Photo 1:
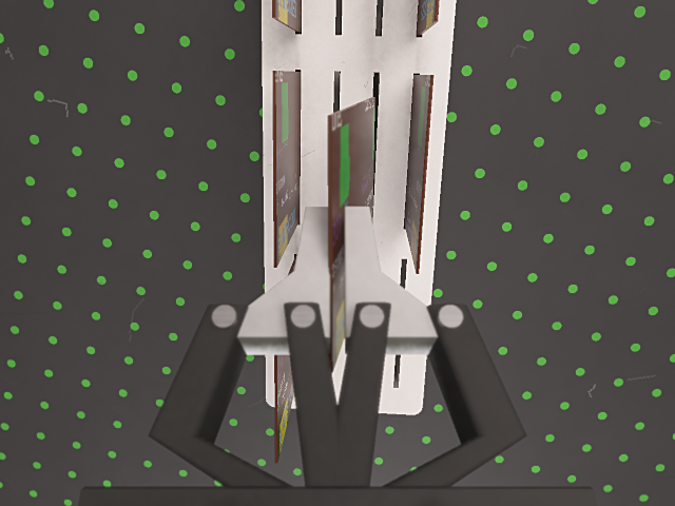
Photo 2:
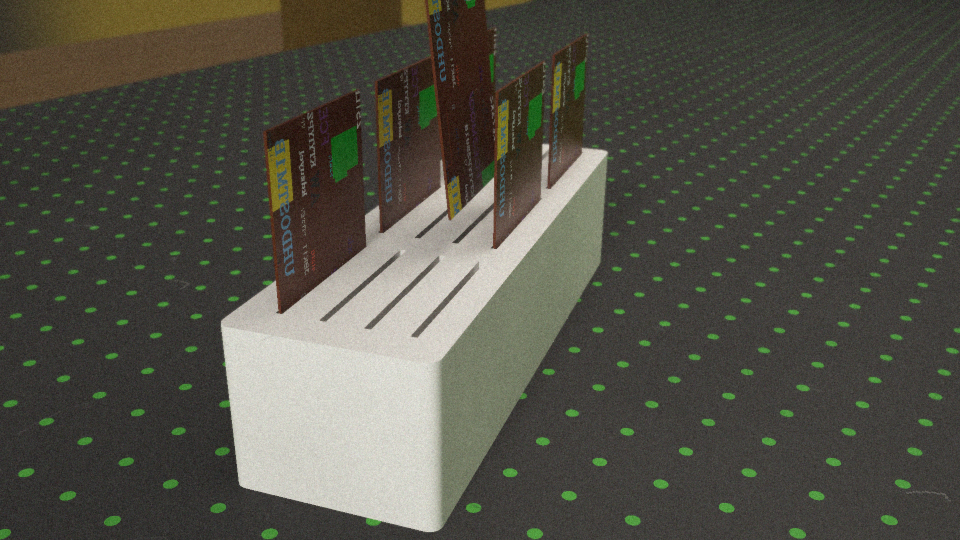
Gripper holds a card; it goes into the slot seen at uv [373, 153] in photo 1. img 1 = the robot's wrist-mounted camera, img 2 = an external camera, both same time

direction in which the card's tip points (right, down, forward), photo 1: [0.16, -0.30, 0.94]
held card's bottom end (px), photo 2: [475, 194]
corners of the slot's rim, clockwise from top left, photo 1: [373, 72], [379, 72], [372, 227], [366, 226]

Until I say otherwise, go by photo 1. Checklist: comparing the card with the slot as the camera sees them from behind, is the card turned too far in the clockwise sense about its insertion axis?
No

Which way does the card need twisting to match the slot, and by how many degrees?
Clockwise, 2°

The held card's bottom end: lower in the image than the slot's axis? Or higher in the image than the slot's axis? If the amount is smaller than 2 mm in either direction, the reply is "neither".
lower
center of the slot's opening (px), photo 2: [482, 216]
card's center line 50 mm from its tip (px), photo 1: [353, 212]
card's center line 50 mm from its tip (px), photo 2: [461, 48]
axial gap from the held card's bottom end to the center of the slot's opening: 11 mm
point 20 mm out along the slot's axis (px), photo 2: [482, 162]
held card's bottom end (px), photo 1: [372, 178]
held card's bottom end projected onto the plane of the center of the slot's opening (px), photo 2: [475, 223]
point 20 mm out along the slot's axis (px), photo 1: [373, 161]

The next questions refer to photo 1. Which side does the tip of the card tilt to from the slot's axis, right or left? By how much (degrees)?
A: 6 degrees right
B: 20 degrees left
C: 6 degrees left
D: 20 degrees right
A

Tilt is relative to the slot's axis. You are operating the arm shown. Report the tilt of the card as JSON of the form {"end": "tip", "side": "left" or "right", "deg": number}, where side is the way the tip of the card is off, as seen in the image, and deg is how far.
{"end": "tip", "side": "right", "deg": 6}
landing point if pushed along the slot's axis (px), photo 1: [372, 173]
